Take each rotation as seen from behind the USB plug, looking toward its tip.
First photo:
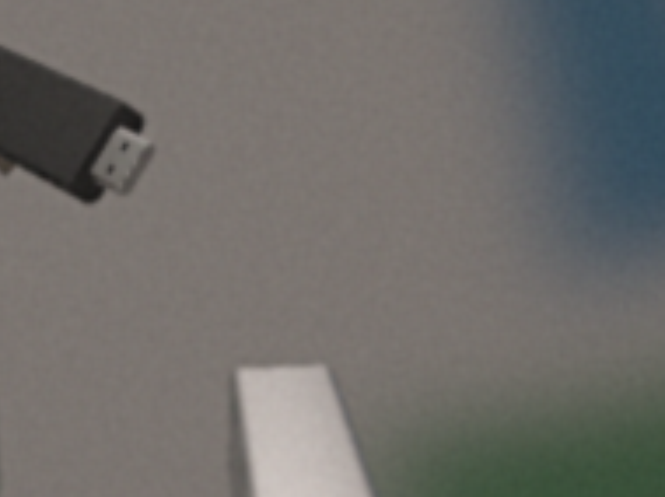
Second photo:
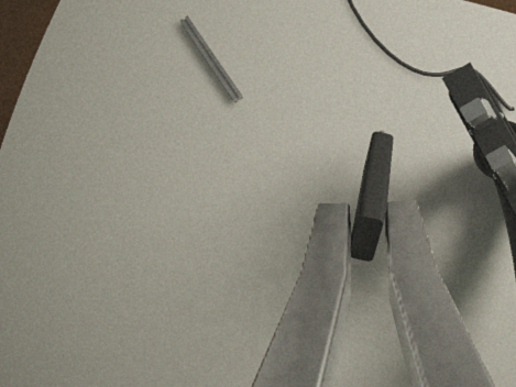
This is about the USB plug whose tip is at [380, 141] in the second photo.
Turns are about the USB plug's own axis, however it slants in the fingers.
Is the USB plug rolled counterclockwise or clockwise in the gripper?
Clockwise
